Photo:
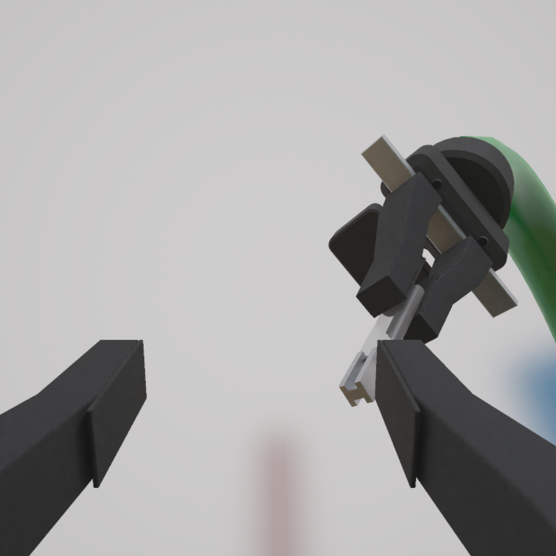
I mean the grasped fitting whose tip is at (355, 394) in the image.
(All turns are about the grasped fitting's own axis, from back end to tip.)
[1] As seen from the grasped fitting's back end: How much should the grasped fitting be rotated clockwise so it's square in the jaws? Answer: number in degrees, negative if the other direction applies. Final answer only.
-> 10

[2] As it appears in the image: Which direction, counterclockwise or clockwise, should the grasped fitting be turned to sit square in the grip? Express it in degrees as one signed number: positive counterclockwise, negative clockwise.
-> 10

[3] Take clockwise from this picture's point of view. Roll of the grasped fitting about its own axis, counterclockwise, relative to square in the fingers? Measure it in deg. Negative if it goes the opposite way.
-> -10
